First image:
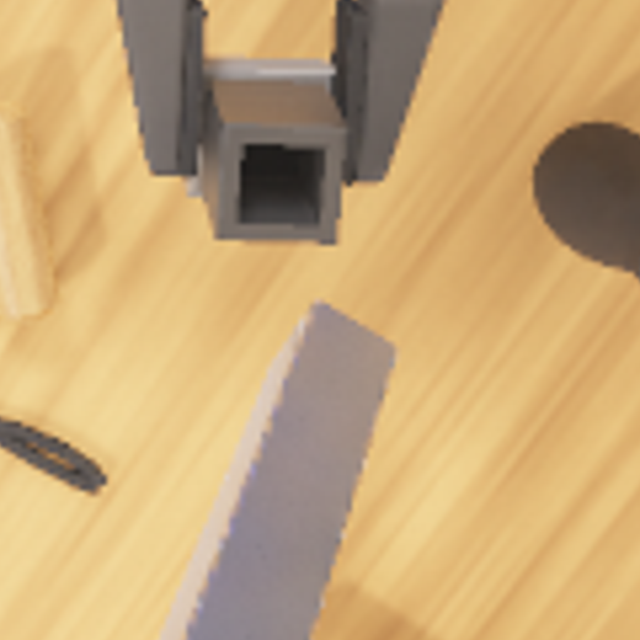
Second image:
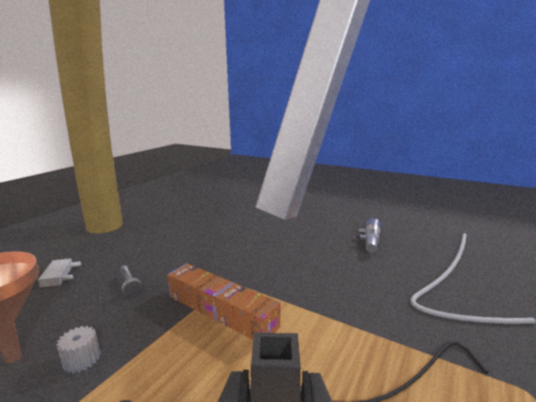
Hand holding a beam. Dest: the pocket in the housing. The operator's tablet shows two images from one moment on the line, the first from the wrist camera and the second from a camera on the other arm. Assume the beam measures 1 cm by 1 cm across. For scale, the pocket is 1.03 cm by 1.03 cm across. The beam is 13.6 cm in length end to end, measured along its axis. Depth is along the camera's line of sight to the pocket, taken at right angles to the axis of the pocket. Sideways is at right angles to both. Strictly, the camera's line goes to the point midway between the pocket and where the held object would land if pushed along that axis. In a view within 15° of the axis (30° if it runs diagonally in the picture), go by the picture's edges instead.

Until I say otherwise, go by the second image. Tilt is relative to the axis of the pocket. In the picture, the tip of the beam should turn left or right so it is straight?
right
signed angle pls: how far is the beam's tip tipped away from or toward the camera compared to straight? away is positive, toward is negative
-6°
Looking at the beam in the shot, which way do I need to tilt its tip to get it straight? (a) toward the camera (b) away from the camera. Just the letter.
b
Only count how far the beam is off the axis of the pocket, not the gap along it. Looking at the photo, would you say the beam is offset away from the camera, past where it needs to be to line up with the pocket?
Yes
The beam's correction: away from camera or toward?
Toward the camera.
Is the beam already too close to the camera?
No
